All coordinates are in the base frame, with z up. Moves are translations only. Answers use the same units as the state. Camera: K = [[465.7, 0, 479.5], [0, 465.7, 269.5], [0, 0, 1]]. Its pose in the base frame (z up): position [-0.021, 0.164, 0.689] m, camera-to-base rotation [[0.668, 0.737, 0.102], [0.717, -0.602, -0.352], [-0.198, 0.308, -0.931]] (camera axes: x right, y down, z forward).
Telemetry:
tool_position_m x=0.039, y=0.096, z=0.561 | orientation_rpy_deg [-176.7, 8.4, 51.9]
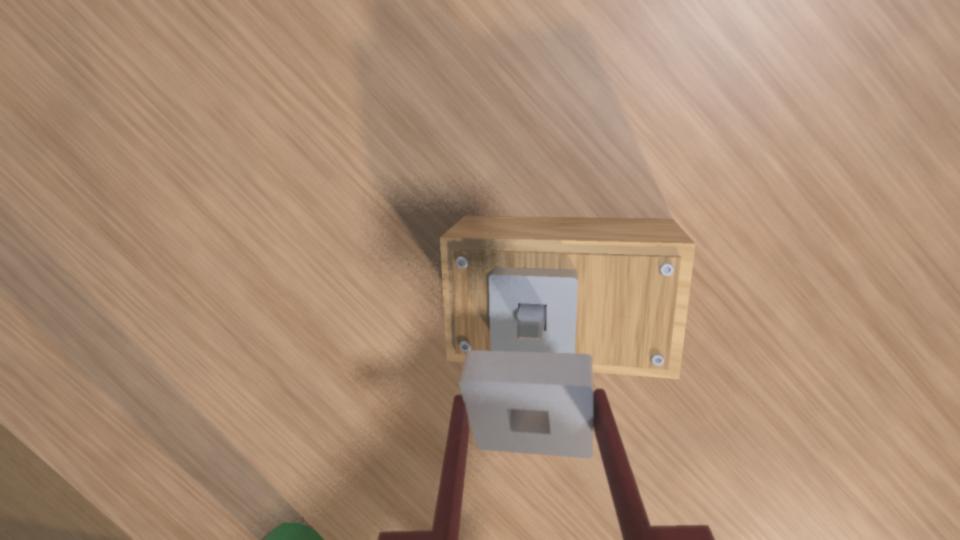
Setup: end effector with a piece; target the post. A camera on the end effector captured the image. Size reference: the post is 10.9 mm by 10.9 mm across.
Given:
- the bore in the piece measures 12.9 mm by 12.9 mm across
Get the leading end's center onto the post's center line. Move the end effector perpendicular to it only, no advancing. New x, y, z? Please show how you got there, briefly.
Now at x=0.039, y=0.096, z=0.561
Move by x=-0.004, y=-0.004, z=0.000
x: 0.039 - 0.004 = 0.035
y: 0.096 - 0.004 = 0.092
z: 0.561 + 0.000 = 0.561
So: x=0.035, y=0.092, z=0.561
